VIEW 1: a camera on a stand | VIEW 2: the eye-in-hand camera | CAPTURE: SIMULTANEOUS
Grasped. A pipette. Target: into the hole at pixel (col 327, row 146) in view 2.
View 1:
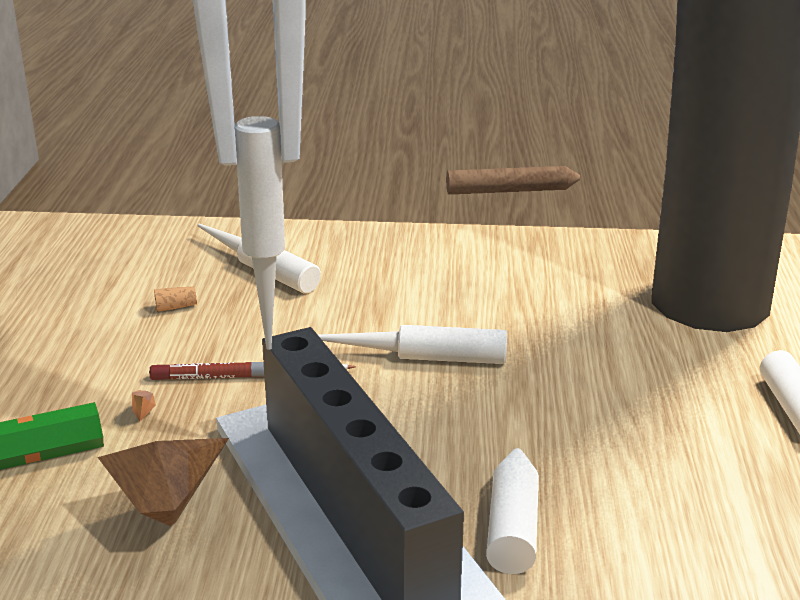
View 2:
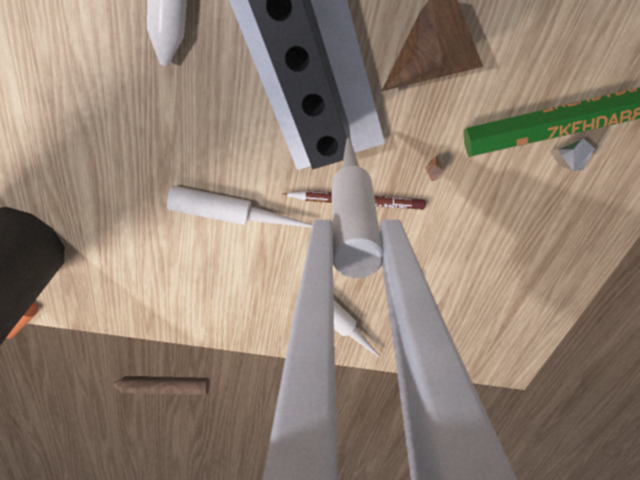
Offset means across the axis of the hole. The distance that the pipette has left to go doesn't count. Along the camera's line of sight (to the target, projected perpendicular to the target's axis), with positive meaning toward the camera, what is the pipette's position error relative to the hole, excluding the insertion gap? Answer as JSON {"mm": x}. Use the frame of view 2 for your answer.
{"mm": 3.7}
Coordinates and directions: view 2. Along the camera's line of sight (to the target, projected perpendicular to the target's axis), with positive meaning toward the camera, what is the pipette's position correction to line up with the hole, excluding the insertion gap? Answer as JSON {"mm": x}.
{"mm": -3.7}
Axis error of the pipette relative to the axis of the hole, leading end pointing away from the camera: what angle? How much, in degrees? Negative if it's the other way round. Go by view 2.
-1
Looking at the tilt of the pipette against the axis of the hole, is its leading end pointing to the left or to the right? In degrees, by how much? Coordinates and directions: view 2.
Right, 1°
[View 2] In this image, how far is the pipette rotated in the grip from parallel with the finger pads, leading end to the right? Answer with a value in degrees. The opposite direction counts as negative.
+1
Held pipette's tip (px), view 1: (268, 348)
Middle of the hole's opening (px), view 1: (294, 343)
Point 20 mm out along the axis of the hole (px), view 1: (292, 307)
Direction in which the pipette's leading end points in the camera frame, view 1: [-0.01, 0.88, 0.48]
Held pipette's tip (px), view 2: (348, 139)
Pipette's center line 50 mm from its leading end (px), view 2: (351, 181)
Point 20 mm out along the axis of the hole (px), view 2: (327, 160)
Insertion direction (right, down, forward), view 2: [0.00, -0.58, 0.81]
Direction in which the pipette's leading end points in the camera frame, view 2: [0.01, -0.59, 0.81]
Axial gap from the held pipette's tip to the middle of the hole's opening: 1.2 mm
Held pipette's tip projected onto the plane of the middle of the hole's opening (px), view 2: (348, 139)
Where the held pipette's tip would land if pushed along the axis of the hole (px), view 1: (269, 350)
